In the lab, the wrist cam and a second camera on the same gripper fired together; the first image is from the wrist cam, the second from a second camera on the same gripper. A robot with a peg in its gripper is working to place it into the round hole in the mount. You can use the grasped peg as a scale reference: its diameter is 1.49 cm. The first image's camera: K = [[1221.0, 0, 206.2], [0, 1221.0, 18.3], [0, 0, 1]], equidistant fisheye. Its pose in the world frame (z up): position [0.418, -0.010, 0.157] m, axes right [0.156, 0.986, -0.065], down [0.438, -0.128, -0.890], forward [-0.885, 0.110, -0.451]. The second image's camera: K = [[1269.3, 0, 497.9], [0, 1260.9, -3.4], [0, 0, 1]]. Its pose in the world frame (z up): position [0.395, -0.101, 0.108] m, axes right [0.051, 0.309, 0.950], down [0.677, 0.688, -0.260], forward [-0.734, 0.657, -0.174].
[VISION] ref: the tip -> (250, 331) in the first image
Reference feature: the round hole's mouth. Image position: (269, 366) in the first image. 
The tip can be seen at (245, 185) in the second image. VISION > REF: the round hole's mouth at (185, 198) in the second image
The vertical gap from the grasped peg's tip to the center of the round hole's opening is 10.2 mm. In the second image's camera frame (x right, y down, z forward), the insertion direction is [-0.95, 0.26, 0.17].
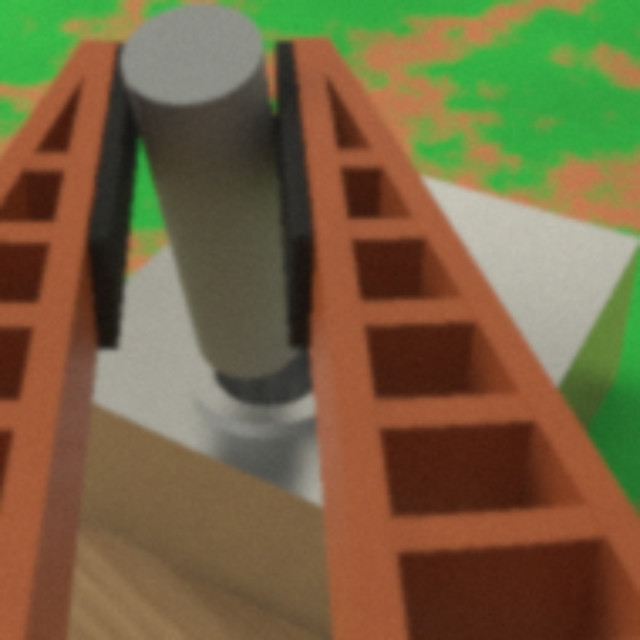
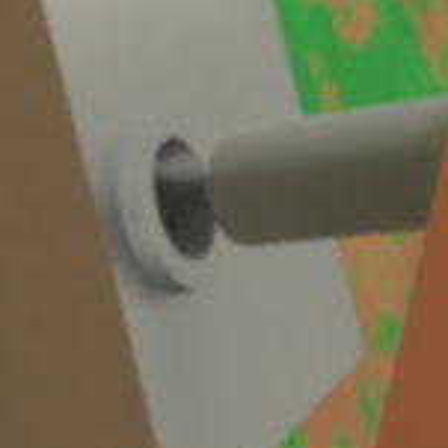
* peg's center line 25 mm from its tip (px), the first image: (226, 220)
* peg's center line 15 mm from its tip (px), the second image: (347, 173)
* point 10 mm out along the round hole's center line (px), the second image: (256, 180)
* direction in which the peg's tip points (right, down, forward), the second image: [-0.89, 0.16, 0.43]
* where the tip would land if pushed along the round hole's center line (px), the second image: (171, 204)
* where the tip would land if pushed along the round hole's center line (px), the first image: (253, 384)
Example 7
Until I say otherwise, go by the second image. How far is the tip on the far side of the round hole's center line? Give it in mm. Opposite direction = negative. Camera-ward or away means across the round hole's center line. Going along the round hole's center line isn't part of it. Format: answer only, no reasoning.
-4.3
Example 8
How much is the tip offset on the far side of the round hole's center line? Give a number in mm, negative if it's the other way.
-4.3
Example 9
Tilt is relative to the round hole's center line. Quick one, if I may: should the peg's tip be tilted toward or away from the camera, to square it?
Toward
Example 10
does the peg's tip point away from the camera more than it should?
yes
